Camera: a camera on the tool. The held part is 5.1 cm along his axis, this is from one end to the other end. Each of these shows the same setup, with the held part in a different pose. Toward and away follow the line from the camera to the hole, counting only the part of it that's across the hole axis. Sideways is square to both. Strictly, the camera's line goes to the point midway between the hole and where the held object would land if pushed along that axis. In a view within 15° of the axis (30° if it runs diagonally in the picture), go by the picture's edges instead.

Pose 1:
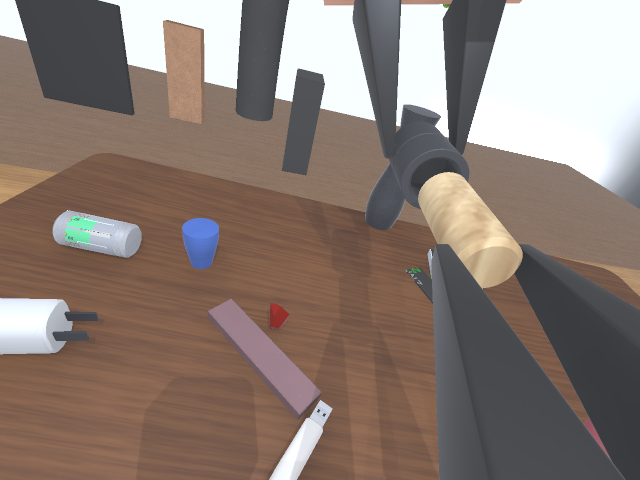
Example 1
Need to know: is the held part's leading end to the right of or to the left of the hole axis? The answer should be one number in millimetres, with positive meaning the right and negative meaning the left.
0.0

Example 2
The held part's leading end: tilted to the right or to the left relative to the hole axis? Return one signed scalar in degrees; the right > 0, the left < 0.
-0.3

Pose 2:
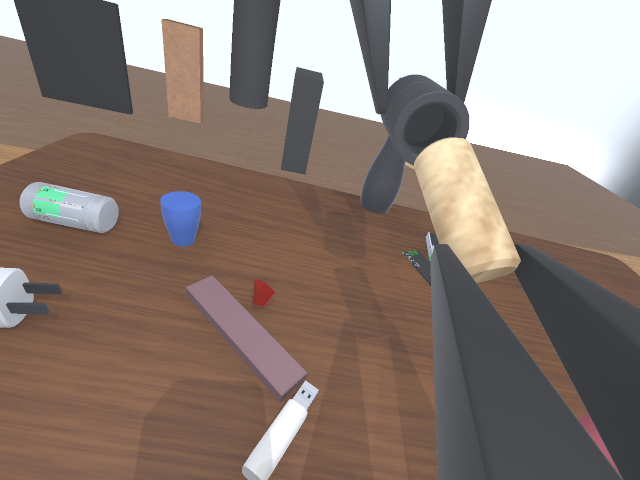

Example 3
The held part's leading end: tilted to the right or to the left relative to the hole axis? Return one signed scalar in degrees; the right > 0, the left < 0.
-9.5

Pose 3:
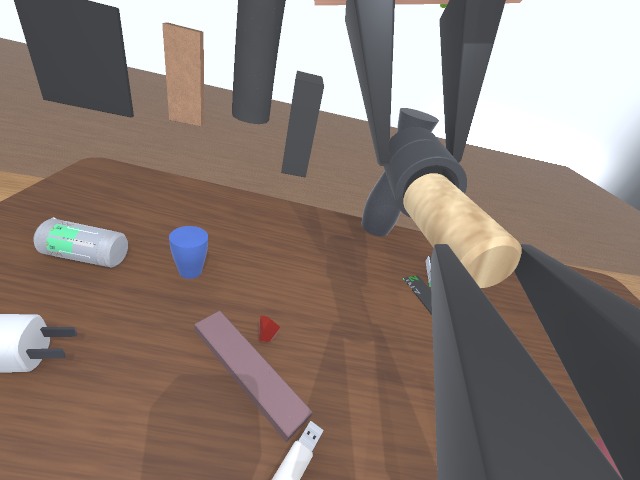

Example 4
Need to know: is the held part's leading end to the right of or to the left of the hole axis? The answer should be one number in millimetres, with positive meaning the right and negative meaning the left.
-2.7

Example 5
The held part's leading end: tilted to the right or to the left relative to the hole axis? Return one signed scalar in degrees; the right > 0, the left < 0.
-8.4
